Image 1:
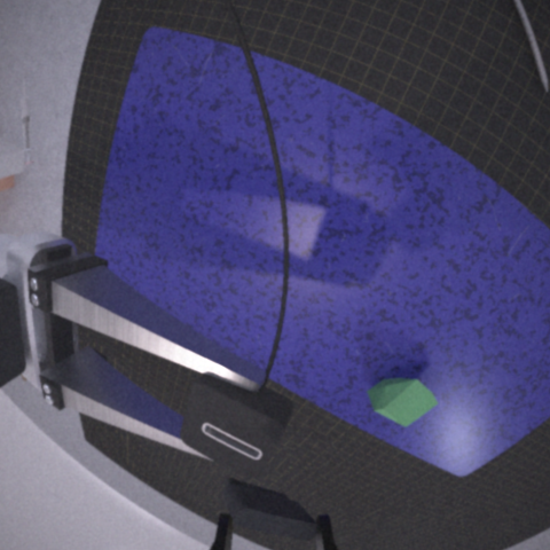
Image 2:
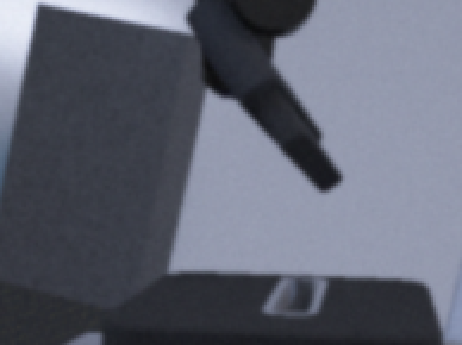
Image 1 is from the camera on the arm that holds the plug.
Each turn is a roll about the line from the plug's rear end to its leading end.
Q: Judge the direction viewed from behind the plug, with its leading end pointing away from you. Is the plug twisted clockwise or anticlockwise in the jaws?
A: Clockwise
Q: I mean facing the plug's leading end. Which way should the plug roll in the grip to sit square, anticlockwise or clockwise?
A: Clockwise
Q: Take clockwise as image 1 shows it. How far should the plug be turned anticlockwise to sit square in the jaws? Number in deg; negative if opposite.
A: +25
